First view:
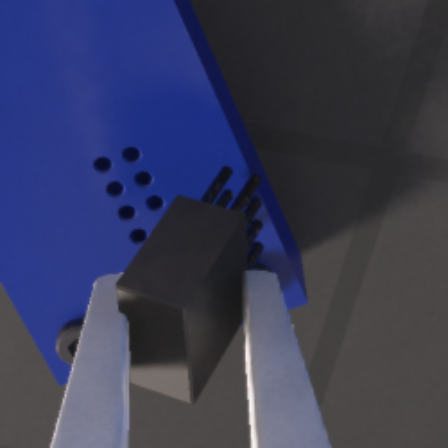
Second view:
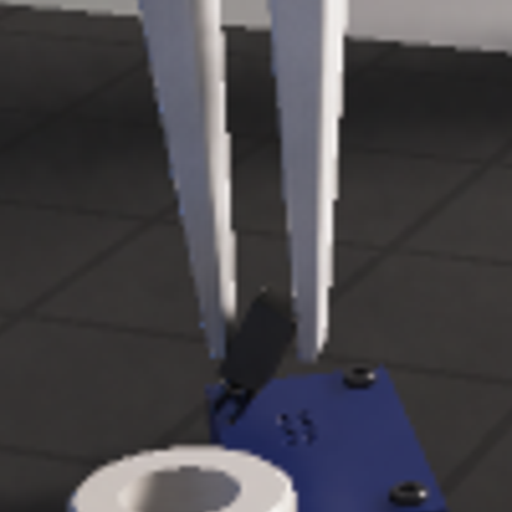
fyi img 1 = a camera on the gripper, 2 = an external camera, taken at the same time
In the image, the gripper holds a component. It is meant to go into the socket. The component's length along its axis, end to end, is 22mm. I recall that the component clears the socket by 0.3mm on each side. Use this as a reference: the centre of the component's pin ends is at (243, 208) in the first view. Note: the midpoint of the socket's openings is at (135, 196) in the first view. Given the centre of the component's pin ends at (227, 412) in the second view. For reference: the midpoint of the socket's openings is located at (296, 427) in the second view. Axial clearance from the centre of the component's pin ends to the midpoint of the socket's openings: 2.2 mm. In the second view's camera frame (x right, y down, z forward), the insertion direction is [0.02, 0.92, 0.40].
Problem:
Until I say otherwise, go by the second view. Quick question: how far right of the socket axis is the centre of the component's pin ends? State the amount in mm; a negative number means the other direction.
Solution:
-11.7
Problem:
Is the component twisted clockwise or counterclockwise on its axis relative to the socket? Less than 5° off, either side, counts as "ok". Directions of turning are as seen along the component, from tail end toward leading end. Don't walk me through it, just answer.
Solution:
Clockwise
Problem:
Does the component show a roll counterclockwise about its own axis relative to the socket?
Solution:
No
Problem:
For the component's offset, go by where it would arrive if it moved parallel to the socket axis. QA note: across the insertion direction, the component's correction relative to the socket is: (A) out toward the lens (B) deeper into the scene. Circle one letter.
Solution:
A
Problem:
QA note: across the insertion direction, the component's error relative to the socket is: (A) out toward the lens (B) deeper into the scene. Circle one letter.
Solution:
B
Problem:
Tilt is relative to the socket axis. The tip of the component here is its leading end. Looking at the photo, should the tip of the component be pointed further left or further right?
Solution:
It should be pointed further right.
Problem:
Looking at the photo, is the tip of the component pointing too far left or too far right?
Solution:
It's pointing too far left.
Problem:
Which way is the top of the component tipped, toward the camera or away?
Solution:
away
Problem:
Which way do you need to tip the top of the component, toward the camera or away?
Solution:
toward
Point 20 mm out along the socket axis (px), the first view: (132, 300)
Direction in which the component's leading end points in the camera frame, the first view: [0.42, -0.59, 0.69]
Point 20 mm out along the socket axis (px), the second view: (289, 321)
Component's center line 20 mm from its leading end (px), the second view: (276, 313)
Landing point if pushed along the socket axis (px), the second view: (228, 423)
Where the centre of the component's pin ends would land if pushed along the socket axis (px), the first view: (242, 198)
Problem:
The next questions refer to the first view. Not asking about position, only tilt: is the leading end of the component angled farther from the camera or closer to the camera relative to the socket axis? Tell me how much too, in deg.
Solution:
Closer, 12°
